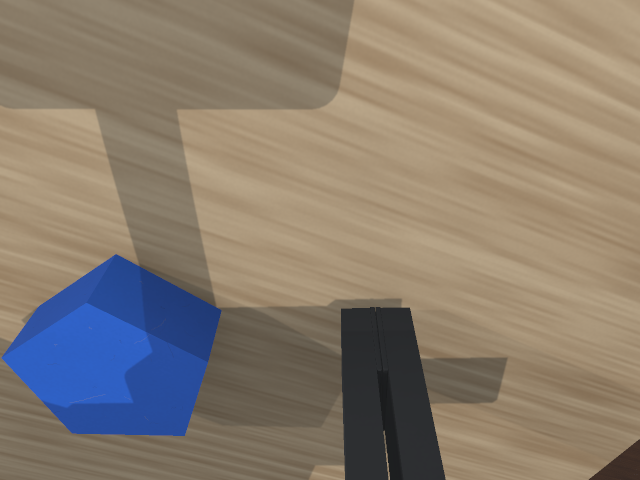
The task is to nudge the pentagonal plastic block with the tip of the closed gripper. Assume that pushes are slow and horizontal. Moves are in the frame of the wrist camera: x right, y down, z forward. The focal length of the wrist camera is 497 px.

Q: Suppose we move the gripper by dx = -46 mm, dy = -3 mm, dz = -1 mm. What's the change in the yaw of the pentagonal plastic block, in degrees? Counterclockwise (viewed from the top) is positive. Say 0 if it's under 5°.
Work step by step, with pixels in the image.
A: The push goes from [373, 337] to [195, 326].
In the image, it goes mostly left.
The center of mass is at [124, 354]. Projected to the push's height, it's at [130, 341].
The push's line passes above the center of mass.
Pushing left, above the center of mass, turns it counterclockwise.
Answer: 13
